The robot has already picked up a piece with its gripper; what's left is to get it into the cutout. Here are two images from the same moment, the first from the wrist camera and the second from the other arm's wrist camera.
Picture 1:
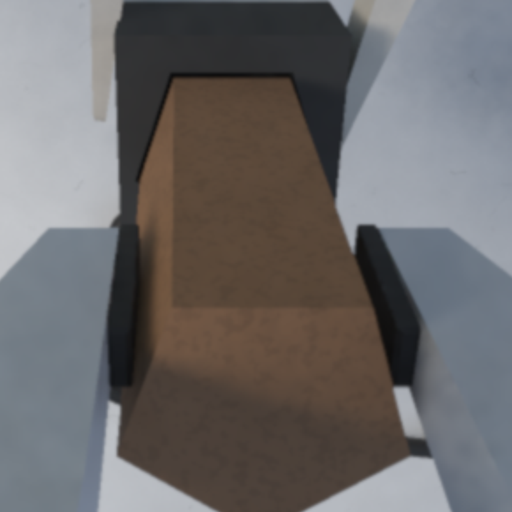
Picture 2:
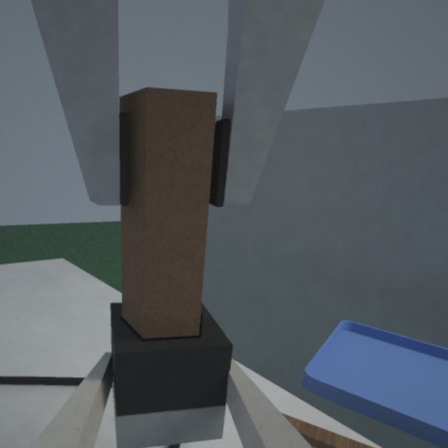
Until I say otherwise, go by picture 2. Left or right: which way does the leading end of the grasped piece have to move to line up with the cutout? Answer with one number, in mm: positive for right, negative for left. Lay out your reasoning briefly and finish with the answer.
Leading end at (164, 319), cutout at (164, 321)
Gap along the axis ≈ 0.5 mm
Pushed straight in, it lands at (164, 321)
Its miss has a component of 0.0 px left
Scale that way ≈ 3.23 px/mm
Offset = 0.0 / 3.23 = 0.0 mm
Answer: 0.0

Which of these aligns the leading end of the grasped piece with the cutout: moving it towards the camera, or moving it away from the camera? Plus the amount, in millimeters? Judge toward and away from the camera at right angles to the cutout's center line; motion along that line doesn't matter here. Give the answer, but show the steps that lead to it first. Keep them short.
Picture 2: leading end at (164, 319), cutout at (164, 321)
Picture 1: leading end at (229, 153), cutout at (229, 152)
Let g be the gap along the axis, d the offset away from picture 2's camera, and s the offset to the right in picture 2
s ≈ 0.0 mm
In picture 2 it looks 0.5 mm out along the axis: 0.9 g + 0.44 d = 0.5
In picture 1 it looks 0.2 mm out along the axis: 0.37 g + 0.87 d - 0.32 s = 0.2
Solving: g = 0.6 mm, d = 0.0 mm
Answer: 0.0 mm
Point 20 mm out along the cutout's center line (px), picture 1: (237, 211)
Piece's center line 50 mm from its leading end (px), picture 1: (256, 347)
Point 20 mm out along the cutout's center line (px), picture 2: (166, 259)
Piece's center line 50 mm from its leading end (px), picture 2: (170, 145)
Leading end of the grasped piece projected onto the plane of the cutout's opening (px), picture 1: (229, 152)

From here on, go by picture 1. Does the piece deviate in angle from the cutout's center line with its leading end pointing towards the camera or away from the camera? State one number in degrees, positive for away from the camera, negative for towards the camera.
0
